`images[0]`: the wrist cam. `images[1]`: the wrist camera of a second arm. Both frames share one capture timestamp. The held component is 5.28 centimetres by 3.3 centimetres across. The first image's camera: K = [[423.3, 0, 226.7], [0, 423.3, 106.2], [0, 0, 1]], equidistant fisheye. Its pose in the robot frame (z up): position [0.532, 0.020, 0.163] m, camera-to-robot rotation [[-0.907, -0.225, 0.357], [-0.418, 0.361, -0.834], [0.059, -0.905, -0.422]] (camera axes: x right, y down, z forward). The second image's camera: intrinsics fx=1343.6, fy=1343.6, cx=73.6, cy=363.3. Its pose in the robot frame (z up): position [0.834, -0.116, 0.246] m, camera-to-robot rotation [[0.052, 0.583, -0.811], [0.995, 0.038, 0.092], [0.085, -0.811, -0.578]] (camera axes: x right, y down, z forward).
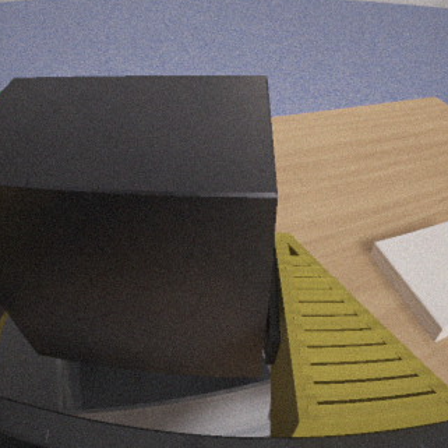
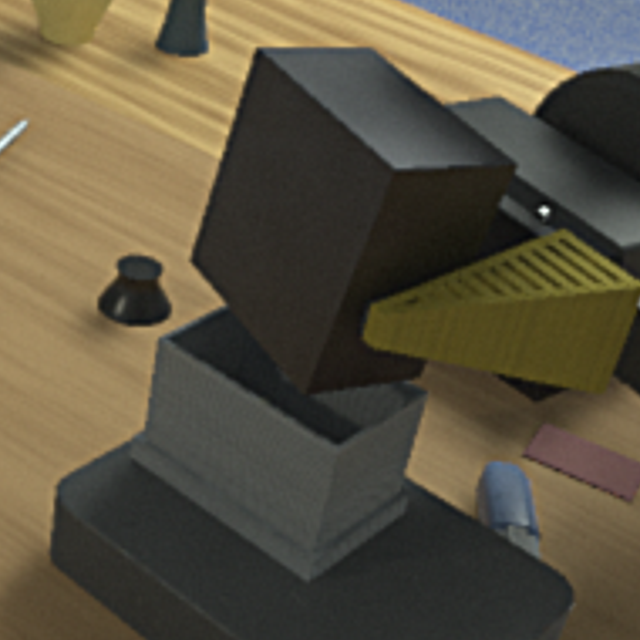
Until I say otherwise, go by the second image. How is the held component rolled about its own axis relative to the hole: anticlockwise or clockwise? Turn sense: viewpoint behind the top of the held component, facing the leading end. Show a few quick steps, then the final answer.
Across its leading end, its midline runs from (242, 325) to (354, 313)
Matched to the hole, that would run from (256, 338) to (340, 301)
So it's rolled about 18° clockwise
Answer: Clockwise

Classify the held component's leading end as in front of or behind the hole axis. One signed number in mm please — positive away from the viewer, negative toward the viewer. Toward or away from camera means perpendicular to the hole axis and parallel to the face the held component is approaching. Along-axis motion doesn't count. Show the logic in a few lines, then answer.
The second image: leading end at (299, 319), hole at (291, 364)
The first image: leading end at (153, 313), hole at (158, 346)
Let g be the gap along the axis, d the offset away from the second image's camera, and s the offset to the right in the second image
s ≈ -0.4 mm
In the second image it looks 10.9 mm out along the axis: 0.83 g + 0.56 d = 10.9
In the first image it looks 8.6 mm out along the axis: 0.54 g - 0.68 d - 0.5 s = 8.6
Solving: g = 14.0 mm, d = -1.3 mm
Answer: -1.3

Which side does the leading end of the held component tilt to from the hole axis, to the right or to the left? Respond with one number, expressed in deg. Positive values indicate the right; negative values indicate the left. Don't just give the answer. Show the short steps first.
Leading end at (299, 319)
50 mm back along its center line: (371, 133)
If it were straight, that would be at (342, 127)
The difference has a component of 29.7 px to the right
At about 4.69 px/mm, that's 29.7 / 4.69 = 6.3 mm
Its top leans asin(6.3 / 50) = 7° that way, so its leading end points to the left
Answer: -7
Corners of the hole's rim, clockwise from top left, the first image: (60, 309), (235, 287), (272, 378), (63, 410)
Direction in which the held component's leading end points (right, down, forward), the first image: [0.02, 0.86, 0.51]
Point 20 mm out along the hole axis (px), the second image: (306, 295)
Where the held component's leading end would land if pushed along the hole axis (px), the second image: (289, 367)
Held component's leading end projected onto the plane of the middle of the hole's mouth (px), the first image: (156, 343)

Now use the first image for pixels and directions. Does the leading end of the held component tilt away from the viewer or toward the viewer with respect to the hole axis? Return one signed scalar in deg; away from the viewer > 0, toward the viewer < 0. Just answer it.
5

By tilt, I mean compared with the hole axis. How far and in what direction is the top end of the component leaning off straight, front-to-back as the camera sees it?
5° toward the camera
